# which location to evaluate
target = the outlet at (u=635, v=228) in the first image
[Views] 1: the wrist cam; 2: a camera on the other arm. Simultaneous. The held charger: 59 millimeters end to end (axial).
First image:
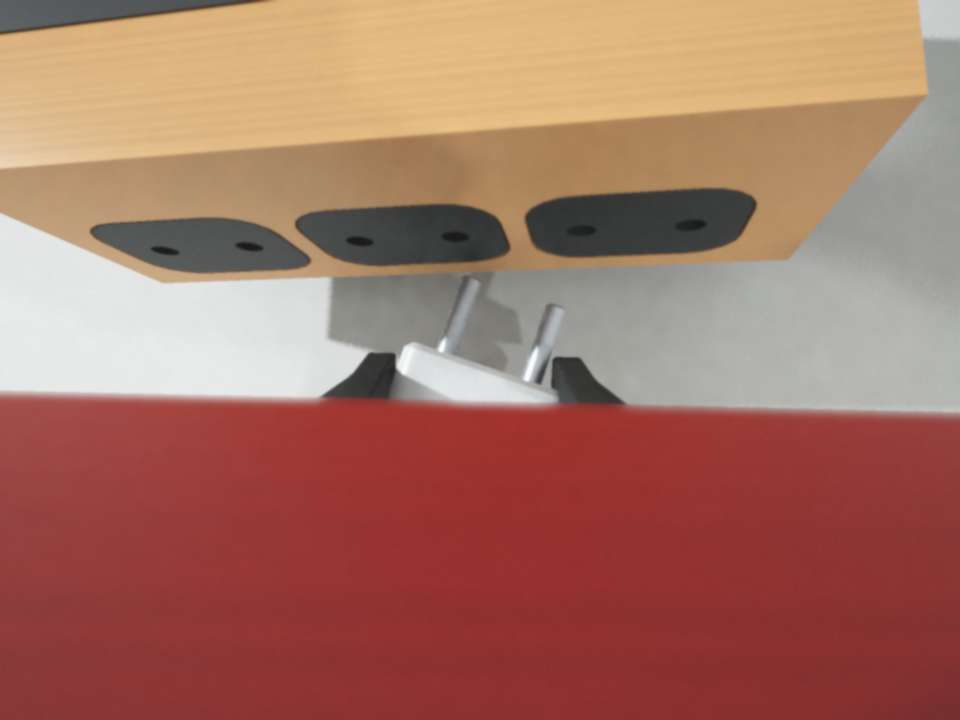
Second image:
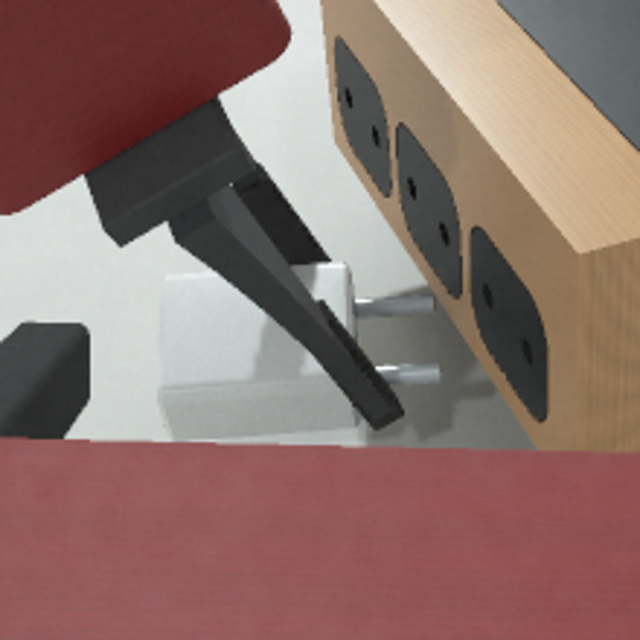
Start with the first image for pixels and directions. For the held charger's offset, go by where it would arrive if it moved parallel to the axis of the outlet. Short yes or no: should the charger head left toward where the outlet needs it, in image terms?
No

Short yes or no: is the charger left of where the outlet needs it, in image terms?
Yes

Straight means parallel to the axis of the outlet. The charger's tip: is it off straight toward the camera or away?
Toward, by 1.5°.

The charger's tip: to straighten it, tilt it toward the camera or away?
Away, by 1.5°.

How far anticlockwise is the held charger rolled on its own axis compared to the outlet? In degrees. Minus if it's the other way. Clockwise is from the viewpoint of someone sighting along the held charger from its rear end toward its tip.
-11.6

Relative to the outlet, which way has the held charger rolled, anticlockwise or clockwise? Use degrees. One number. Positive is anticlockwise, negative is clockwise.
-11.6

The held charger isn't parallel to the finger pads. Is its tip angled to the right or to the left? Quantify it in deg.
17.5 deg right

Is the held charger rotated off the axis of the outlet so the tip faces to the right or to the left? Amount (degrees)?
17.9 deg right

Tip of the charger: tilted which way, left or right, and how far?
17.9° to the right

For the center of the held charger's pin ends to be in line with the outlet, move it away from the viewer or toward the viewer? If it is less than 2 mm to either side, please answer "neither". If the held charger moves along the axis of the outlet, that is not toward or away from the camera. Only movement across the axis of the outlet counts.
Toward

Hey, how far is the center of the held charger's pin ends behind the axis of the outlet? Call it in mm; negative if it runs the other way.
20.9

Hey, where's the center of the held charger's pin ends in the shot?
(514, 292)

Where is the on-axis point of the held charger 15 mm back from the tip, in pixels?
(491, 358)

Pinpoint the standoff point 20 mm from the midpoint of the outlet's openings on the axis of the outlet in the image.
(637, 337)

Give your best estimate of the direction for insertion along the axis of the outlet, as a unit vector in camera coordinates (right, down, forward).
[0.02, -0.99, 0.17]

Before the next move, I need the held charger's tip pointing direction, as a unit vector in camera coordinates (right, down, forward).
[0.32, -0.94, 0.10]

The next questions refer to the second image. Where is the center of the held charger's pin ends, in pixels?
(438, 336)

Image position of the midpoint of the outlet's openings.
(507, 323)

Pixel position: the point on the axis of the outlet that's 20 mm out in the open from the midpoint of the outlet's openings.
(411, 350)

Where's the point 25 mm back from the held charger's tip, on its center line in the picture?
(321, 345)

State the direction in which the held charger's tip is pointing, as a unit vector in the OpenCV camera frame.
[1.00, -0.08, -0.02]

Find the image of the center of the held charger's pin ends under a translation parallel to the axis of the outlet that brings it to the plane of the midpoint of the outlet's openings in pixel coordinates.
(462, 329)

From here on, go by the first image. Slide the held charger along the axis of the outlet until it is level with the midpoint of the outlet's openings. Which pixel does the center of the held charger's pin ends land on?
(514, 267)

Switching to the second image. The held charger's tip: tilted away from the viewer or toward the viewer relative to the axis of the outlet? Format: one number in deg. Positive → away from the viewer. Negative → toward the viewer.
-14.1

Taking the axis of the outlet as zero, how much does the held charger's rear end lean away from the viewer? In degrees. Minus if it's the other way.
14.1

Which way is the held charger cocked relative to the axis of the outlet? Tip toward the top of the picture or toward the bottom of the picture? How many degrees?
11.3 deg down

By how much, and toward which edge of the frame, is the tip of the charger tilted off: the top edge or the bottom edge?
11.3° toward the bottom edge
